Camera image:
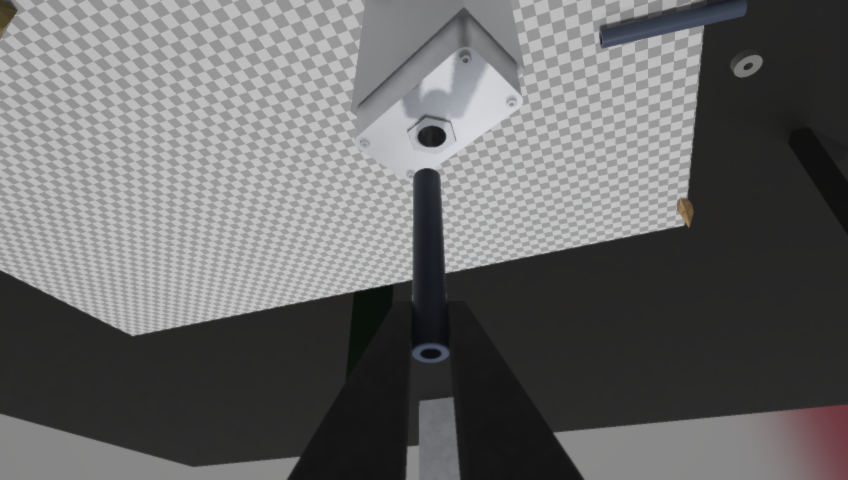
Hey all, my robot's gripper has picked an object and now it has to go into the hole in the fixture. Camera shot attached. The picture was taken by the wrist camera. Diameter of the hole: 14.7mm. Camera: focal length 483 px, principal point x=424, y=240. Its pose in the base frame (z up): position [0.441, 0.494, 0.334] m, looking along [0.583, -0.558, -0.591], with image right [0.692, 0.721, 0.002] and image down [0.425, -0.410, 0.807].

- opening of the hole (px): x=431, y=136
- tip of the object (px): x=426, y=178
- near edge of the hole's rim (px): x=431, y=125
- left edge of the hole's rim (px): x=417, y=137
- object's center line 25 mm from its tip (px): x=427, y=215
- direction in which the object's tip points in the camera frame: [-0.01, -0.73, 0.68]
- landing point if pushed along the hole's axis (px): x=426, y=141
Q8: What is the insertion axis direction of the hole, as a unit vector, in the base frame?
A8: [0.00, 0.00, -1.00]
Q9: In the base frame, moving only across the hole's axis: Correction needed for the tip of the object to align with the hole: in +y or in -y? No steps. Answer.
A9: +y
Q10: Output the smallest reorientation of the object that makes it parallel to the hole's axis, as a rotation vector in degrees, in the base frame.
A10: [5, 5, 0]
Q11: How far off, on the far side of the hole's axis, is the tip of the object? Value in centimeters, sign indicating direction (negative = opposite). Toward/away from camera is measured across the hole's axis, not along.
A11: 0.3
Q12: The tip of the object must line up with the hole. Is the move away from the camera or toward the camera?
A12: toward
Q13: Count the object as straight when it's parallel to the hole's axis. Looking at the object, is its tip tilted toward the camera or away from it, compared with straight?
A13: away
